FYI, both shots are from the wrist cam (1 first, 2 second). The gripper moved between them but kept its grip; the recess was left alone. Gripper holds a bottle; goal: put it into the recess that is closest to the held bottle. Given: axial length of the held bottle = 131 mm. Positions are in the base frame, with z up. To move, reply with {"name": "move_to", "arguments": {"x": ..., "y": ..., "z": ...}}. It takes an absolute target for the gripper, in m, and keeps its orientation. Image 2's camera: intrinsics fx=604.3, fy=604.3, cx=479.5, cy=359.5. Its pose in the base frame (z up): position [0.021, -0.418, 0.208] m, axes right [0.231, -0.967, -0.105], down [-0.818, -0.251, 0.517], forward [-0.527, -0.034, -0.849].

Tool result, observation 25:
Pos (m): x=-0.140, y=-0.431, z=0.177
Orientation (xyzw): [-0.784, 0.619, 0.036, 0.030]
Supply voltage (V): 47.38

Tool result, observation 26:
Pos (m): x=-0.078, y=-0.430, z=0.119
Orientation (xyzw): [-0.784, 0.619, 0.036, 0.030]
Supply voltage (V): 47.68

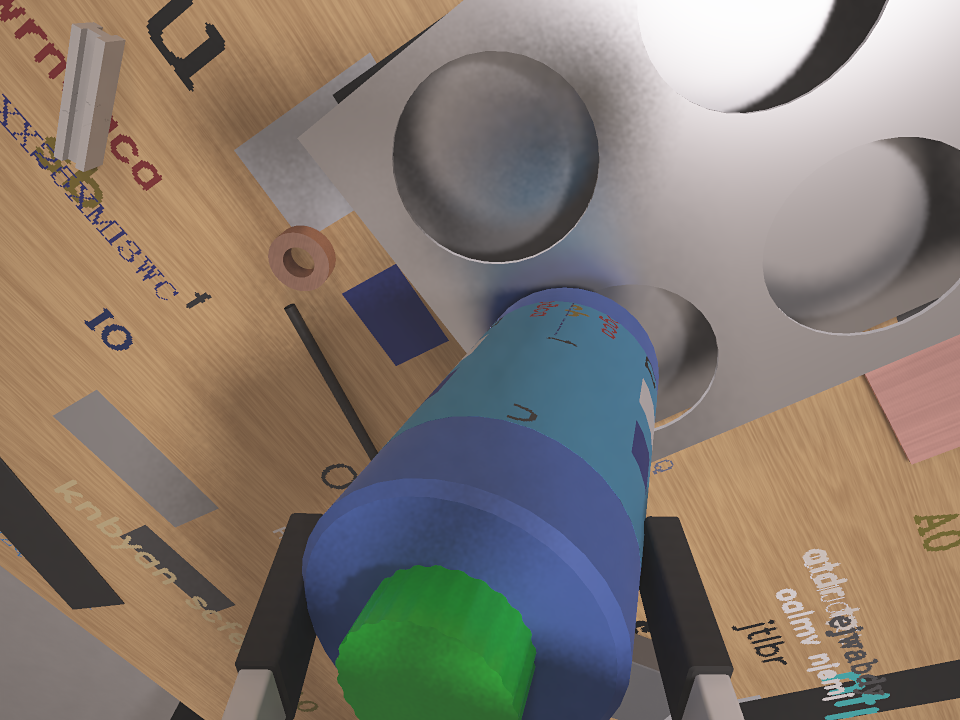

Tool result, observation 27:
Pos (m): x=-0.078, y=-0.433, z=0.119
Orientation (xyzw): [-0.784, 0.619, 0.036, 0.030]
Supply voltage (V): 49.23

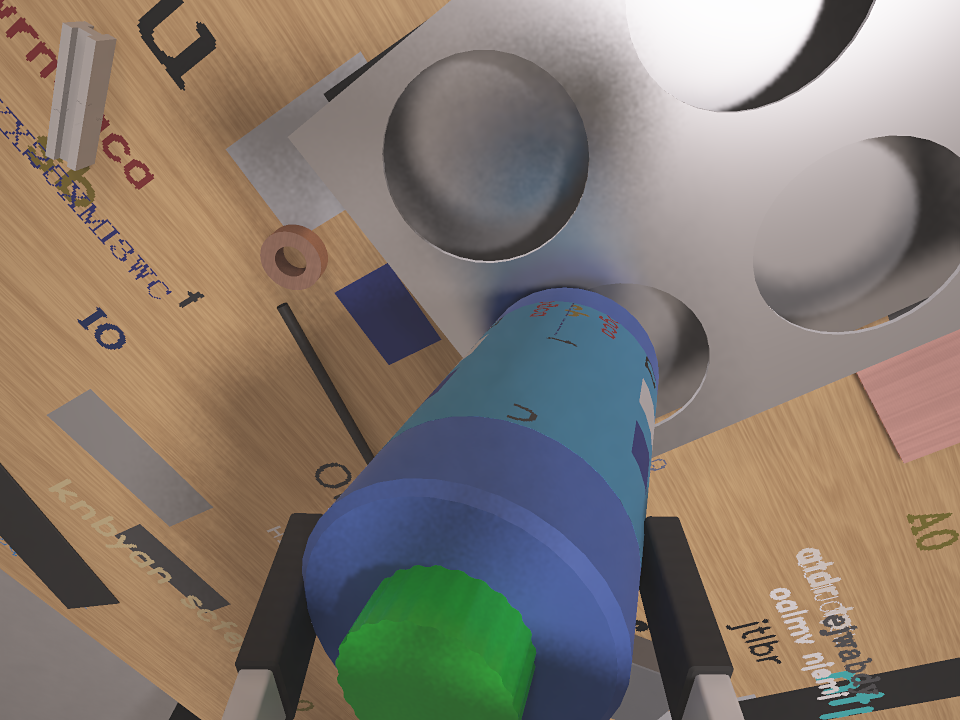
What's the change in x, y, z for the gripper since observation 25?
x=0.062, y=-0.002, z=-0.058
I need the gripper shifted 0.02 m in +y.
{"name": "move_to", "arguments": {"x": -0.078, "y": -0.413, "z": 0.119}}
